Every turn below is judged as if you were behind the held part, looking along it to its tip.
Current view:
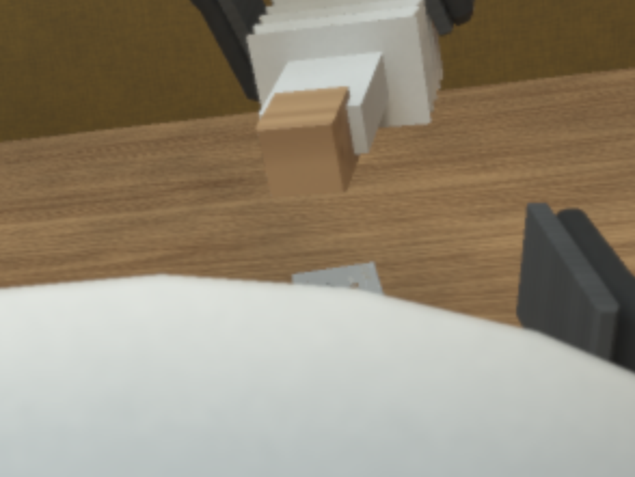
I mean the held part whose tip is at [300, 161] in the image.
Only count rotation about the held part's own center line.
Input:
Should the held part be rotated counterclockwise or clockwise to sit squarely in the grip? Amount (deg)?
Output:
Clockwise, 15°
